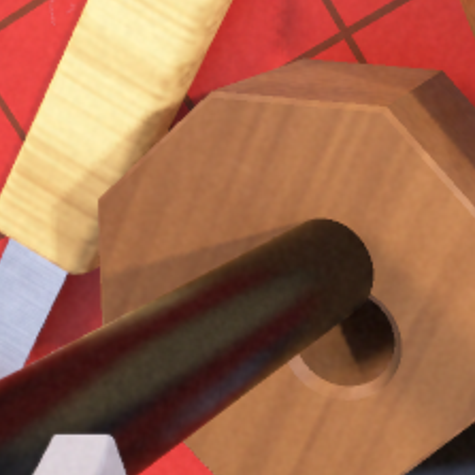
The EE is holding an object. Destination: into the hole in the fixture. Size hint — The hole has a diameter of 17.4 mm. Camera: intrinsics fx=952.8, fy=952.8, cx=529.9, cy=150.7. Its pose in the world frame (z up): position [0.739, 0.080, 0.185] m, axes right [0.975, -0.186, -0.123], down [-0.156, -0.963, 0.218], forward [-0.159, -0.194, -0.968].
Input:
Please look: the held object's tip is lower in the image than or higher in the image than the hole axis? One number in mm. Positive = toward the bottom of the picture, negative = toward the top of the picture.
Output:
-13.6
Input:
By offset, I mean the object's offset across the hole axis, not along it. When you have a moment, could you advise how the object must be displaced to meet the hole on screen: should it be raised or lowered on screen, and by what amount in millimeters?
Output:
Lowered, 13.6 mm
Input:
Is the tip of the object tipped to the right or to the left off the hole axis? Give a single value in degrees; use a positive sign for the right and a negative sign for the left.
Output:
+11
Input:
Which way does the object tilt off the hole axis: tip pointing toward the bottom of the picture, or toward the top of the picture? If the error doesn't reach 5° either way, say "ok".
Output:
ok
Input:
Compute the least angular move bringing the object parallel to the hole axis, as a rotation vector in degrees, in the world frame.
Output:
[2, 10, 0]
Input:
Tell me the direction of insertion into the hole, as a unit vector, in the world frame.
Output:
[0.00, 0.00, -1.00]
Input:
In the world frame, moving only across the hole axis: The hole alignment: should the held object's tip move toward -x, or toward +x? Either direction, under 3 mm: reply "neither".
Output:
neither
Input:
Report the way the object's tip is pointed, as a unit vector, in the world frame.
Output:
[0.18, -0.04, -0.98]
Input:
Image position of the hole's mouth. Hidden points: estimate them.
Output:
(341, 342)
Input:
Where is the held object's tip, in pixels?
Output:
(327, 268)
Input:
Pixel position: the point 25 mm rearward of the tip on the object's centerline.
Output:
(235, 325)
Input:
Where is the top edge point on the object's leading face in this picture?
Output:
(324, 218)
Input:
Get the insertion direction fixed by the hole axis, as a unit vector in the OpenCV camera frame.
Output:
[0.12, -0.22, 0.97]
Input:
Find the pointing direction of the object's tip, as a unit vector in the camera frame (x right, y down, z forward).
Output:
[0.30, -0.20, 0.93]
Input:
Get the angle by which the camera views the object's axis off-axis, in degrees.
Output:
35
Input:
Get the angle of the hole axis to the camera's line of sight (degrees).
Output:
30
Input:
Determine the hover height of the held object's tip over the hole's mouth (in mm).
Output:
1.7
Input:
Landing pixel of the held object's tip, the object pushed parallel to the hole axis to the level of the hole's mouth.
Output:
(330, 264)
